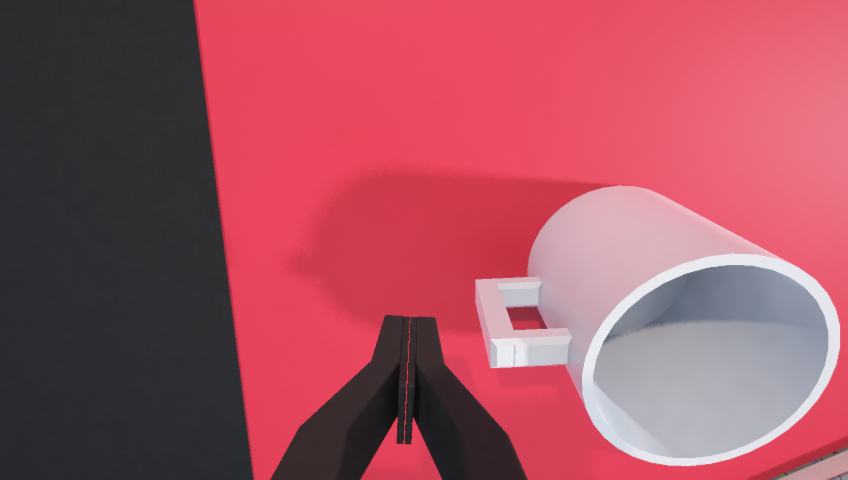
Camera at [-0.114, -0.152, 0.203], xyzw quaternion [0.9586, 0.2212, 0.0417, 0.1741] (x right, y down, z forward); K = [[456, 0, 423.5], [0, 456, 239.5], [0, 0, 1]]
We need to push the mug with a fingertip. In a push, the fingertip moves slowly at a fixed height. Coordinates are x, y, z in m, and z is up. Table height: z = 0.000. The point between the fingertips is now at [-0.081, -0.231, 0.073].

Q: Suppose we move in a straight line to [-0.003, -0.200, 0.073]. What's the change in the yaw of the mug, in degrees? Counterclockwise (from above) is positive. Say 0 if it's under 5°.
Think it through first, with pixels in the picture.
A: The push goes from [408, 342] to [656, 355].
In the picture, it goes mostly right.
The center of mass is at [627, 300]. Projected to the push's height, it's at [675, 354].
The push's line passes through the center of mass.
Pushing right, through the center of mass, slides it with almost no turn.
Answer: 0

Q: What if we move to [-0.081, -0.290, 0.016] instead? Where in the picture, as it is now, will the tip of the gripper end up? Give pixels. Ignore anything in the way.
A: [361, 369]

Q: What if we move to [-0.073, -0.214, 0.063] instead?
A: [450, 295]
